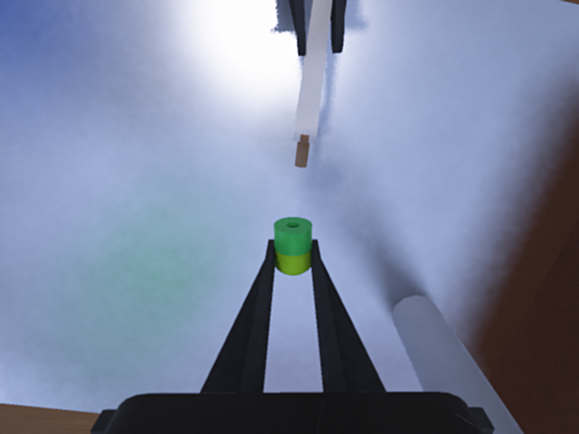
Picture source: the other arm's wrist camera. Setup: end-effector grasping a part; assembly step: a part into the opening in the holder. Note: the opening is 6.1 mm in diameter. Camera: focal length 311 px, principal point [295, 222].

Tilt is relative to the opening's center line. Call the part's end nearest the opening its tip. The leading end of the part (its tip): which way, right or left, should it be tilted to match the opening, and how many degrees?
Right, 7°
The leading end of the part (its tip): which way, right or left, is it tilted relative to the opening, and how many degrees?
Left, 7°
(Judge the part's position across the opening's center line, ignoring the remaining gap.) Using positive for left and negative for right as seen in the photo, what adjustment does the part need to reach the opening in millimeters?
+3.3 mm
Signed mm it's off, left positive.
-3.3 mm
